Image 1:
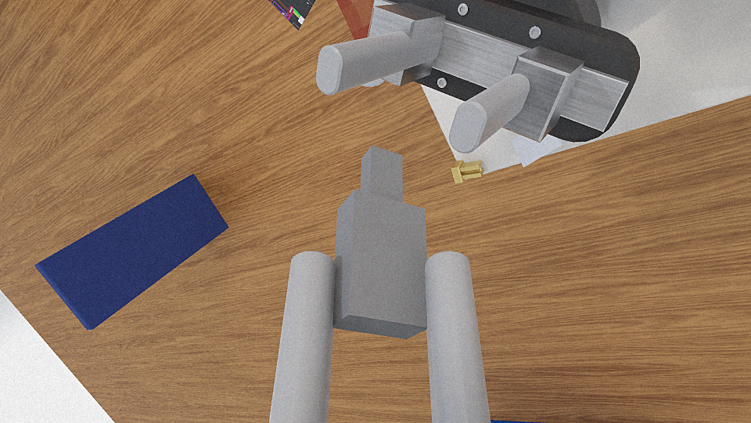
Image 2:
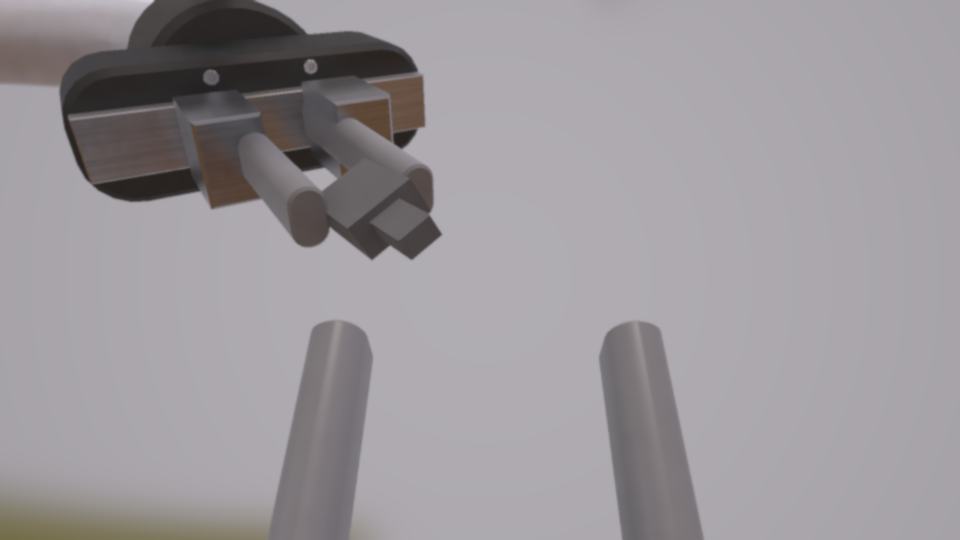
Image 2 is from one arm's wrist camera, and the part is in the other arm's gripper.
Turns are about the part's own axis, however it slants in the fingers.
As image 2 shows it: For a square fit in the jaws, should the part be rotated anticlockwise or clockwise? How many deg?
27° clockwise

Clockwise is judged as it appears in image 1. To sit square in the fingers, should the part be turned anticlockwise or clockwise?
anticlockwise

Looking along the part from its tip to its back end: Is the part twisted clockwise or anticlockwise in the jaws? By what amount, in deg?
27° anticlockwise

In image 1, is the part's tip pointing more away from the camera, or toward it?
away

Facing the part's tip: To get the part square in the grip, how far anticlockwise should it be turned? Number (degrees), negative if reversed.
-27

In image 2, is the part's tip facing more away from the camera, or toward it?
toward
